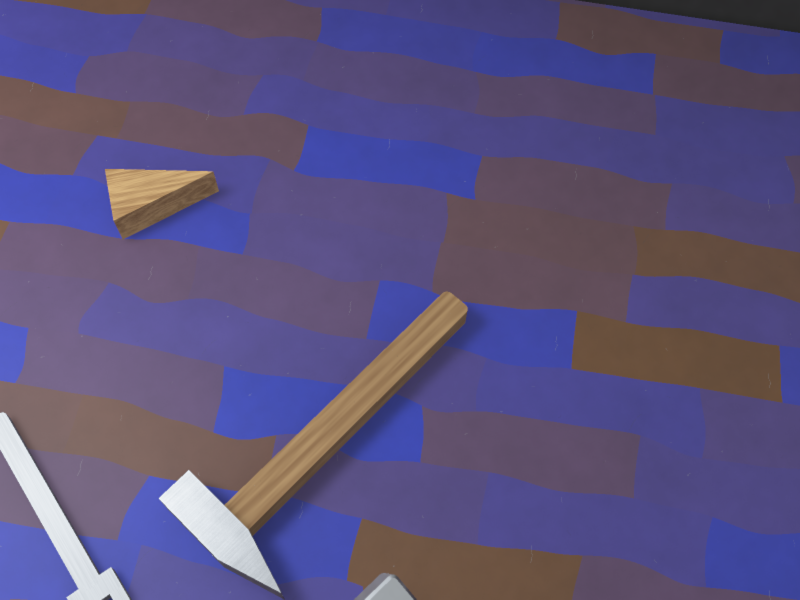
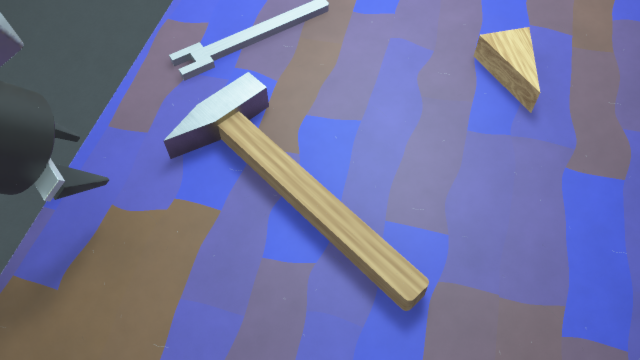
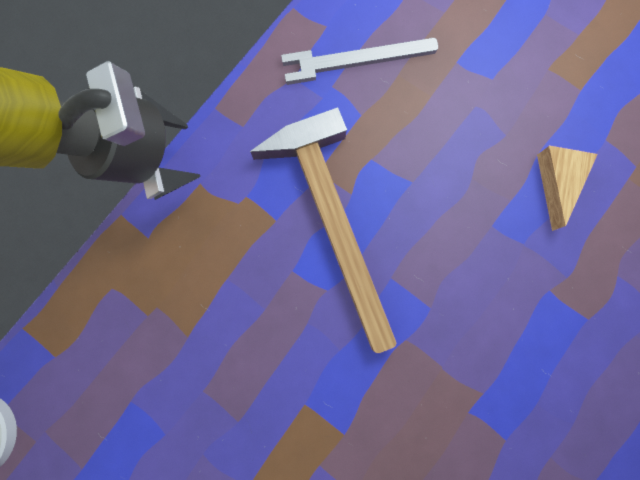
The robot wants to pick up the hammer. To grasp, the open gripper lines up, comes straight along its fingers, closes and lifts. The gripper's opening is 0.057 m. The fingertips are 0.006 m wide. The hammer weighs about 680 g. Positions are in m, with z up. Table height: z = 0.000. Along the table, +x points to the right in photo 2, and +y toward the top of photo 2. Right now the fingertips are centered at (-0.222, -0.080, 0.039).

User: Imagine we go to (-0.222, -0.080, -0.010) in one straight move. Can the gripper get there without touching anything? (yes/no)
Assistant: no
